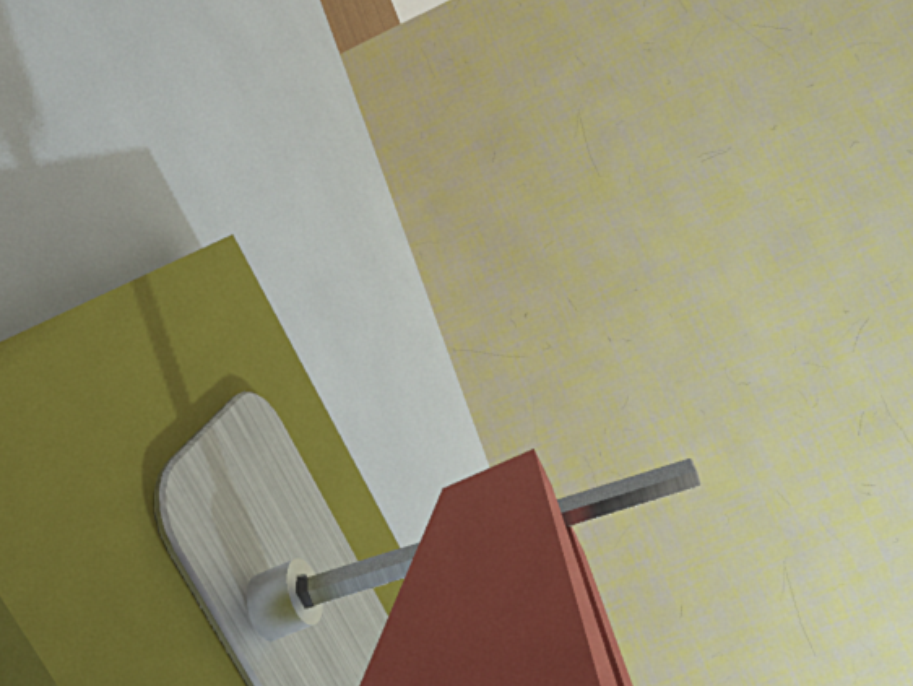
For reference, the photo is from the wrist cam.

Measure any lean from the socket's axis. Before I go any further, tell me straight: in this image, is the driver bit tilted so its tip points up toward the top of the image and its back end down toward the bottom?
Yes
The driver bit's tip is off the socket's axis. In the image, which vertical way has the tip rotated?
Up
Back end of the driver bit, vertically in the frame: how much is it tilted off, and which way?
5°, down
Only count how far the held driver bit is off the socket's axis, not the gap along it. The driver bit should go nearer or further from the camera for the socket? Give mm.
Nearer, 1.2 mm.
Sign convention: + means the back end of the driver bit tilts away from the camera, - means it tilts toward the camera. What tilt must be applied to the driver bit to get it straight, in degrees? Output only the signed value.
-7
